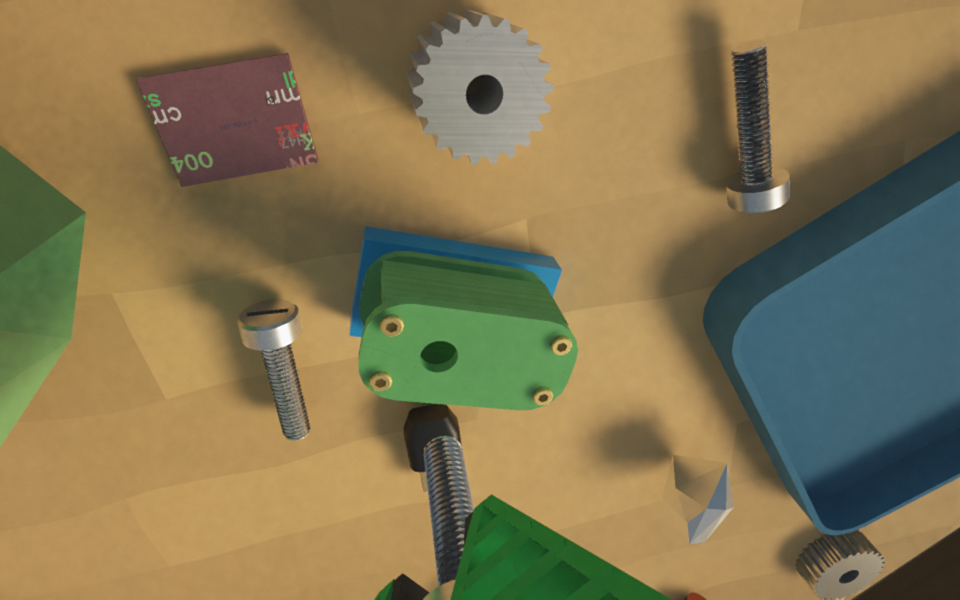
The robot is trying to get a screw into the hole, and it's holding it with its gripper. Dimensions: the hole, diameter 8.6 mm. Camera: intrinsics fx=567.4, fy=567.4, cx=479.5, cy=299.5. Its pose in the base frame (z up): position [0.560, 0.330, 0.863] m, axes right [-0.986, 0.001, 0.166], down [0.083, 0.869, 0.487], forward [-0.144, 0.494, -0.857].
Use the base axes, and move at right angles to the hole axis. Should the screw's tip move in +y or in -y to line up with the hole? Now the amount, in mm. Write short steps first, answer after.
Move right ≈ 2.5 mm, along [-1.00, -0.09, 0.00]
Move away from the camera ≈ -10.1 mm, along [-0.09, 1.00, 0.00]
y: 2.5 × -0.09 + -10.1 × 1.0 = -10.3 mm
=> -y, 10.3 mm
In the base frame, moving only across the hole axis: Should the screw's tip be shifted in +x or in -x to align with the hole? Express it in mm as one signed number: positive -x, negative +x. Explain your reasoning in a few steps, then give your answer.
Move right ≈ 2.5 mm, along [-1.00, -0.09, 0.00]
Move away from the camera ≈ -10.1 mm, along [-0.09, 1.00, 0.00]
x: 2.5 × -1.0 + -10.1 × -0.09 = -1.6 mm
=> 1.6
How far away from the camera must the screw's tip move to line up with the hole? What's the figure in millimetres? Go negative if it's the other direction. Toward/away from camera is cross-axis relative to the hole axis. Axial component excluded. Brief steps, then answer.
Tip at (442, 449), hole at (439, 356)
Gap along the axis ≈ 18.2 mm
Pushed straight in, it lands at (434, 393)
Its miss has a component of 35.5 px away from the camera
Scale that way ≈ 3.52 px/mm
Offset = 35.5 / 3.52 = 10.1 mm
=> -10.1
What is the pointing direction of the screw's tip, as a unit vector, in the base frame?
[0.00, 0.00, -1.00]
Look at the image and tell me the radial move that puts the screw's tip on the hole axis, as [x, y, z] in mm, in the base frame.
[-1.6, -10.3, 0.0]
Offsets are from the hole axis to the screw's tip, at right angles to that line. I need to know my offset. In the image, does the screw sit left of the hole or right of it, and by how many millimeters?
Left of it, 2.5 mm
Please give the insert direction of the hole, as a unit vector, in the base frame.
[0.00, 0.00, -1.00]
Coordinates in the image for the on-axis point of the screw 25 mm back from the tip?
(458, 556)
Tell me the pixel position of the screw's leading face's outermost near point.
(440, 435)
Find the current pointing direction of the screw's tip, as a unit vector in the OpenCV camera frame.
[-0.16, -0.49, 0.86]
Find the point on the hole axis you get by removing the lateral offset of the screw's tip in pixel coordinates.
(448, 409)
